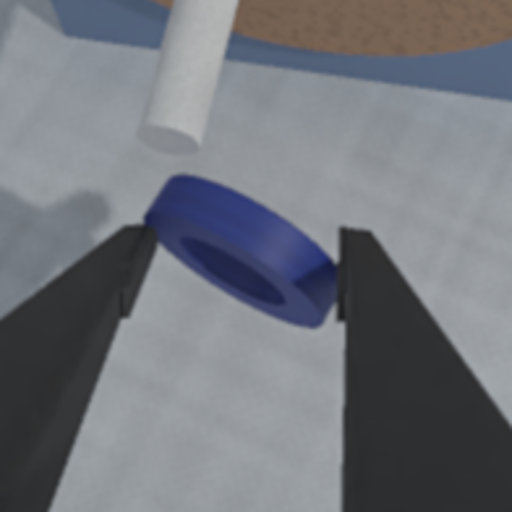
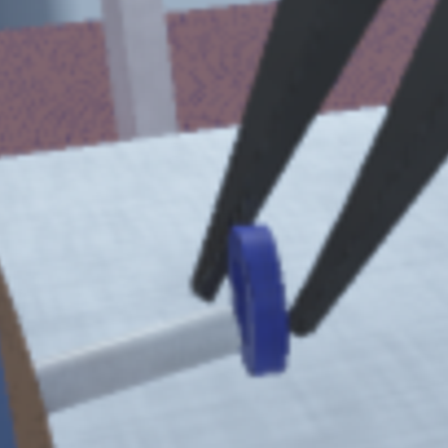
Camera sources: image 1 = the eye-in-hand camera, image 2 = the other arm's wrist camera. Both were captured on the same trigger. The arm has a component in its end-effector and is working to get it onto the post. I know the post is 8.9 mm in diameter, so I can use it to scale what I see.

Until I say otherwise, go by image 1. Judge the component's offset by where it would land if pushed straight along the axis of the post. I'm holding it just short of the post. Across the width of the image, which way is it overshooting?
To the right.
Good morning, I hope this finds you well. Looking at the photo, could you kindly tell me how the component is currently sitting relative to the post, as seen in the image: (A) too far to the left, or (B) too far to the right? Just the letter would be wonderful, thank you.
B
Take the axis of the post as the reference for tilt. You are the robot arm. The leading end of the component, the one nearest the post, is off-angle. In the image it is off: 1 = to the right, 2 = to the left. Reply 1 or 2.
1
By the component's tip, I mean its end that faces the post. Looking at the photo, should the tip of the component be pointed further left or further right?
It should be pointed further left.
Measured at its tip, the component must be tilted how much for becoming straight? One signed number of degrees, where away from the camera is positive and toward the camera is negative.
+6°
